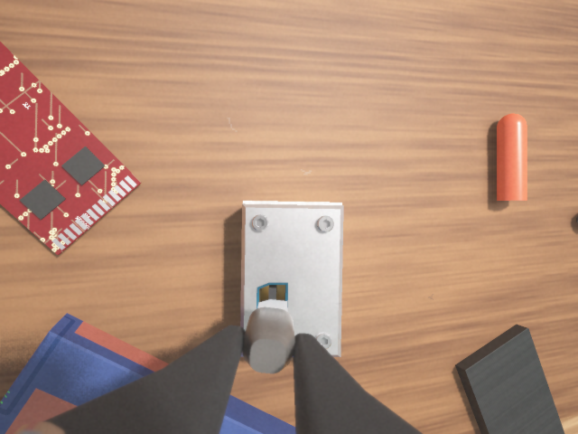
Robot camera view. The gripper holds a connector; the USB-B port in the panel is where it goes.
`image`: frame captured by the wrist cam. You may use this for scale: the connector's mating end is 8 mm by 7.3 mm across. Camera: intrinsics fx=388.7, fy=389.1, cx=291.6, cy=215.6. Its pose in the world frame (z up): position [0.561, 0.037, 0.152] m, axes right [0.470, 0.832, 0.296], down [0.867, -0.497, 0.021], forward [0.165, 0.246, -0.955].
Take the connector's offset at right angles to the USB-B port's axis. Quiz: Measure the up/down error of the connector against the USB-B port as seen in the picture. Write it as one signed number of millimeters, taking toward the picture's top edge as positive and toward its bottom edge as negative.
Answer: -1 mm
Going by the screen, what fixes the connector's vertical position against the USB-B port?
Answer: Bring it higher
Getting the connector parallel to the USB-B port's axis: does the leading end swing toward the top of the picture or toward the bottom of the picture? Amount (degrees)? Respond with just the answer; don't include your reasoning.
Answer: 0°
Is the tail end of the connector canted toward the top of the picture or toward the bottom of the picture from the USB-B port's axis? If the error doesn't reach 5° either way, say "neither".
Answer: neither
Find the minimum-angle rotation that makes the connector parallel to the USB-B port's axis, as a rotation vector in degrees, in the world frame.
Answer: [0, 0, 0]
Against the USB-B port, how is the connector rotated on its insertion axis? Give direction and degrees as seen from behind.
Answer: Clockwise 6°
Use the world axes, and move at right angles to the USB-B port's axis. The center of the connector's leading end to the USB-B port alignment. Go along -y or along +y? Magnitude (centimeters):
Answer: 0.1 cm +y
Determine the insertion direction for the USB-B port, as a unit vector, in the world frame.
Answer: [0.14, 0.23, -0.96]
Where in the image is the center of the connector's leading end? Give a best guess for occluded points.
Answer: (271, 314)
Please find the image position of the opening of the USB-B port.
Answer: (272, 299)
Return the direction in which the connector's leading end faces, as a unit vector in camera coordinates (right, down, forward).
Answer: [-0.03, -0.02, 1.00]
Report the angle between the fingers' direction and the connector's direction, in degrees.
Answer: 3
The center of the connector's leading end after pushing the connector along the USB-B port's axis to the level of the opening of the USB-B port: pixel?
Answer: (272, 303)
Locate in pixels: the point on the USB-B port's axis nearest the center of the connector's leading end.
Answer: (271, 309)
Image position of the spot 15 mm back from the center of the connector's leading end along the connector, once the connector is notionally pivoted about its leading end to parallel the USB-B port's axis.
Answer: (269, 332)
